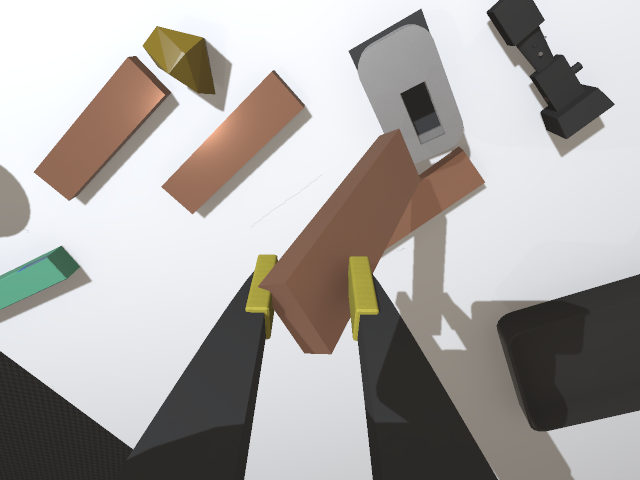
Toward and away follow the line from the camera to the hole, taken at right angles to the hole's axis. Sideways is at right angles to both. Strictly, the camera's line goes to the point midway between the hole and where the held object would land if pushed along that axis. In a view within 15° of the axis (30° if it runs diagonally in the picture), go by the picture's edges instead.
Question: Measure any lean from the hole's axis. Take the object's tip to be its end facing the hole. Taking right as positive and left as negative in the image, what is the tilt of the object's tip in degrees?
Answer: 19.7°
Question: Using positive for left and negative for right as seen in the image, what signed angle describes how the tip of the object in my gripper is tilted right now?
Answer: -19.7°
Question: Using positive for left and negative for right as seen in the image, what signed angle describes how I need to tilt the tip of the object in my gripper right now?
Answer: 19.7°
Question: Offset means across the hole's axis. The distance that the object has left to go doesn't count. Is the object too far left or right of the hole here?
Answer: left
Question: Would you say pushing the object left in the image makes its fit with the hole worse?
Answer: Yes
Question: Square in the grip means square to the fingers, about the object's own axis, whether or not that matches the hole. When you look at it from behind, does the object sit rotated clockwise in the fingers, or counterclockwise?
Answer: counterclockwise
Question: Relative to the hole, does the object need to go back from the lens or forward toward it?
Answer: Forward toward the lens, 5.2 mm.
